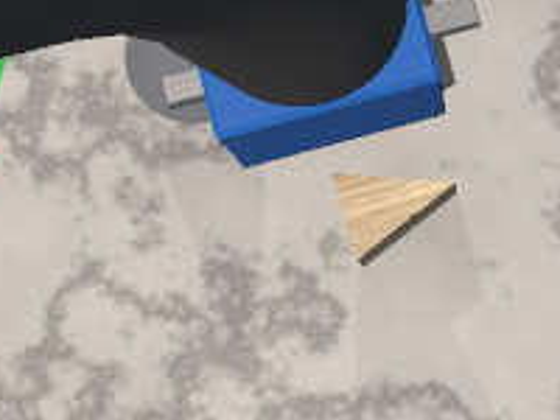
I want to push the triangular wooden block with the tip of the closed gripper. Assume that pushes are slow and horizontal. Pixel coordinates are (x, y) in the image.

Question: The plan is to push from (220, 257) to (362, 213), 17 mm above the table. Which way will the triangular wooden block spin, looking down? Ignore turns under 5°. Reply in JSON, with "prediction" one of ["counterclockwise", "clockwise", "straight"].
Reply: {"prediction": "straight"}

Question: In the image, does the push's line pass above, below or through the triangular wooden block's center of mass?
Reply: Through it

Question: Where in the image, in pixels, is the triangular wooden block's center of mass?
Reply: (383, 210)

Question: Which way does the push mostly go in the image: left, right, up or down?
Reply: right
